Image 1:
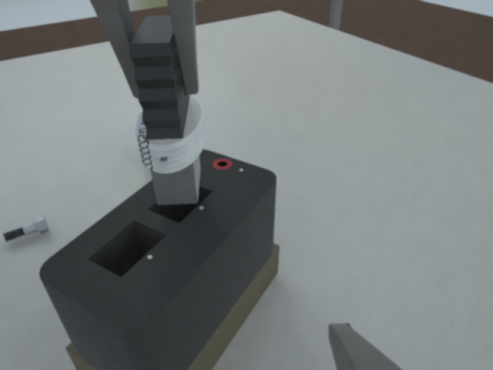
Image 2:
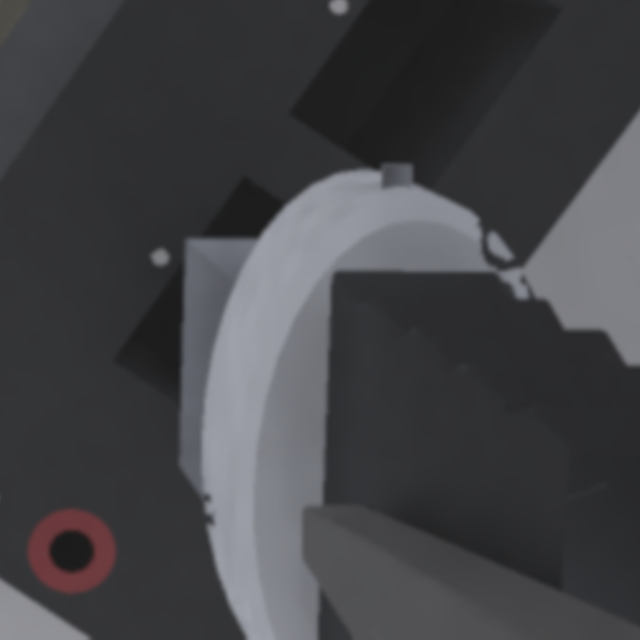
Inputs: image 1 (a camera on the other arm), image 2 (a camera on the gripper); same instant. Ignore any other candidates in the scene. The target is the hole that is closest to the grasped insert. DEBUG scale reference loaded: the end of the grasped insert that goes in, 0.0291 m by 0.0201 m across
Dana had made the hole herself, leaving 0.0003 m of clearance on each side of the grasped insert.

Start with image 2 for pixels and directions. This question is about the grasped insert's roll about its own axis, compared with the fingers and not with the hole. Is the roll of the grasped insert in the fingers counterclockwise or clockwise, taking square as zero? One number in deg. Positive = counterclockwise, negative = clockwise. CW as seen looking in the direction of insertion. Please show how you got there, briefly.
Across its tip, its midline runs from [256, 456] to [263, 242]
Square in the fingers, that would run from [256, 456] to [264, 242]
So it's rolled about 0°
=> 0

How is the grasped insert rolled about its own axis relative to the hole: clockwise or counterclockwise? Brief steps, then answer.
Across its tip, its midline runs from [256, 456] to [263, 242]
Matched to the hole, that would run from [196, 438] to [324, 261]
So it's rolled about 33° counterclockwise
=> counterclockwise

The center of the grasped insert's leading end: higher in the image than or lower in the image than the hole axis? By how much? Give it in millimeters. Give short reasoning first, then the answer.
Tip at [260, 350], hole at [244, 312]
Gap along the axis ≈ 6.0 mm
Pushed straight in, it lands at [245, 335]
Its miss has a component of 23.3 px down in the image
Scale that way ≈ 7.49 px/mm
Offset = 23.3 / 7.49 = 3.1 mm
=> 3.1 mm lower

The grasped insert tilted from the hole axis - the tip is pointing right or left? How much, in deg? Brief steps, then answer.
Tip at [260, 350]
50 mm back along its center line: [446, 531]
If it were straight, that would be at [441, 527]
The difference has a component of 5.5 px right
At about 11.39 px/mm, that's 5.5 / 11.39 = 0.5 mm
Its back end leans asin(0.5 / 50) = 1° that way, so its tip points left
=> 1° left
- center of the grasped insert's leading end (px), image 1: [180, 187]
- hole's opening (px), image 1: [181, 200]
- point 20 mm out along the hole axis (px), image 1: [177, 169]
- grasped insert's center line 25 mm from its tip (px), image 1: [174, 146]
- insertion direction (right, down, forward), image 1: [0.01, 0.80, 0.60]
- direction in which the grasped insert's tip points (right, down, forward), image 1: [0.02, 0.80, 0.60]
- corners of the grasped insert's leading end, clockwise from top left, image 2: [186, 242], [341, 243], [332, 457], [180, 455]
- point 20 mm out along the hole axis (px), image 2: [298, 362]
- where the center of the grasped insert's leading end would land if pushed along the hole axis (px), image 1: [181, 196]

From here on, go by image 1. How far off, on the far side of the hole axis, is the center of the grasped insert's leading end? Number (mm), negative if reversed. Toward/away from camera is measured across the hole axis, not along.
+3.1

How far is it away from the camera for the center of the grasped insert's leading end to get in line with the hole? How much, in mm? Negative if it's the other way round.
-3.1
